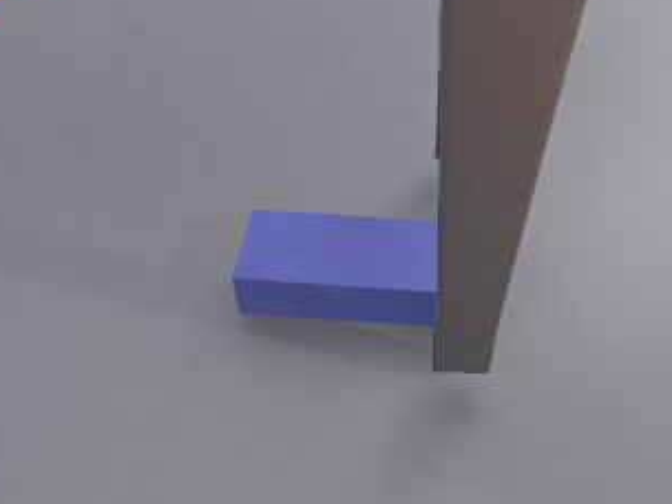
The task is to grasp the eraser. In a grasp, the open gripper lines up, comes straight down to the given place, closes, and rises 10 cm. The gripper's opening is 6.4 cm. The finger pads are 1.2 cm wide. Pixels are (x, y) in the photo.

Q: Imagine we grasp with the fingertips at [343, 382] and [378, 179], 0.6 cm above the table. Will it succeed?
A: Yes.
